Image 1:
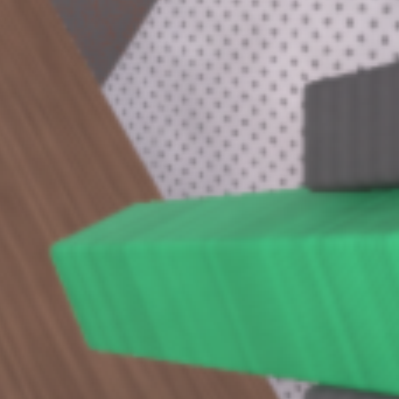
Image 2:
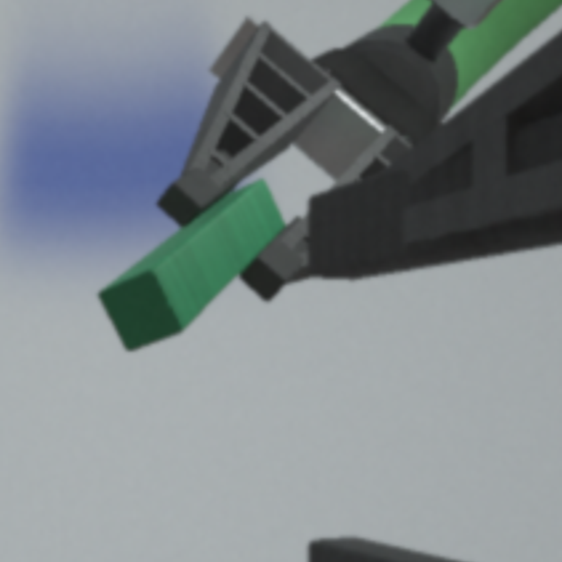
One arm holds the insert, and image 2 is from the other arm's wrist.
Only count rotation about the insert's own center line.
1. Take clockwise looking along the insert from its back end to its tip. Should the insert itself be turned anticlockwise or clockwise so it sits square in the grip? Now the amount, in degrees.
clockwise, 24°
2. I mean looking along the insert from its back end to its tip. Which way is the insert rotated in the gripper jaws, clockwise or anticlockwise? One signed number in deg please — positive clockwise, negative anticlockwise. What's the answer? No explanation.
-24
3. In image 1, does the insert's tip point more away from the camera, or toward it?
away
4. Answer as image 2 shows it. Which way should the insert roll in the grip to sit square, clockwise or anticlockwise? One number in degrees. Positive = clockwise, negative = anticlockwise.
-24
